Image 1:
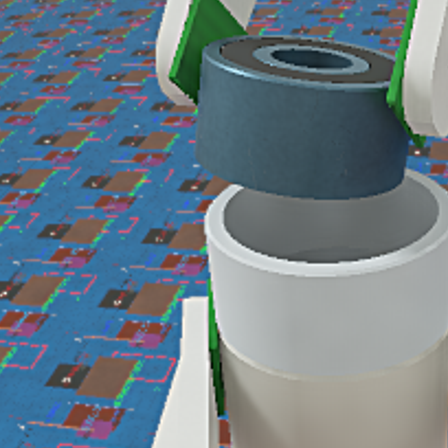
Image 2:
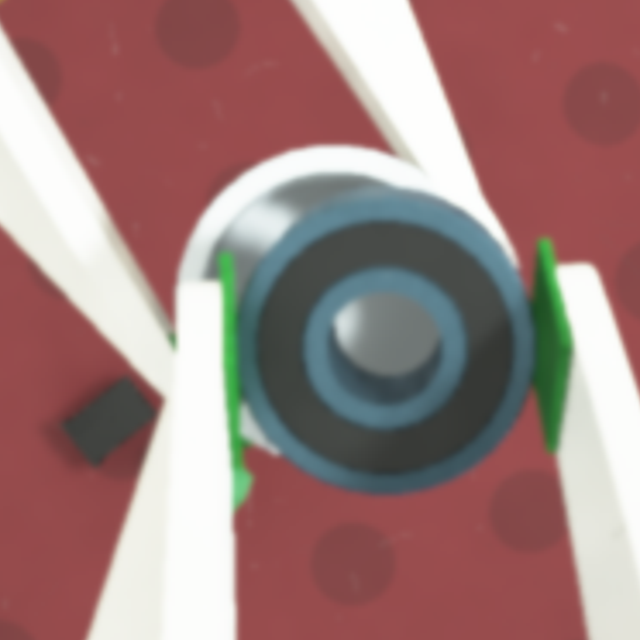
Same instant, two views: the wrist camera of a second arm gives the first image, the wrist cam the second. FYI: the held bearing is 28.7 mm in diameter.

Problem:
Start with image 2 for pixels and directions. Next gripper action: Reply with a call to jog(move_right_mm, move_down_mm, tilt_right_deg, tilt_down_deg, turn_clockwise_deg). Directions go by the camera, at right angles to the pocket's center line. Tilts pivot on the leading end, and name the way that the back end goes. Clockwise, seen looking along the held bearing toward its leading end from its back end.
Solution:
jog(-5.3, -1.8, 6, -9, 0)
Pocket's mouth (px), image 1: (330, 208)
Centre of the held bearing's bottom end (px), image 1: (299, 160)
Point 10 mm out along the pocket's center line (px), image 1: (327, 140)
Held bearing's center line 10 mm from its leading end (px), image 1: (308, 89)
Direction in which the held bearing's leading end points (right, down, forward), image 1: [-0.11, 0.89, 0.44]
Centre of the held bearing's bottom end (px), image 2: (388, 323)
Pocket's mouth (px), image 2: (335, 306)
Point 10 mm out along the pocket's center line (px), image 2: (339, 306)
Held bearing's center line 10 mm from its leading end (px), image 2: (385, 341)
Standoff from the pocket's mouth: 5.6 mm
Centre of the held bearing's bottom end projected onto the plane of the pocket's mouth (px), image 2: (384, 322)
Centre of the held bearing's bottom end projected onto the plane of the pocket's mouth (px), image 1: (301, 196)
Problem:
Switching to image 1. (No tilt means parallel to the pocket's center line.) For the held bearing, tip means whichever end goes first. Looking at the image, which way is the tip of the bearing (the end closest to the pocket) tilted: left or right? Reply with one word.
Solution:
left
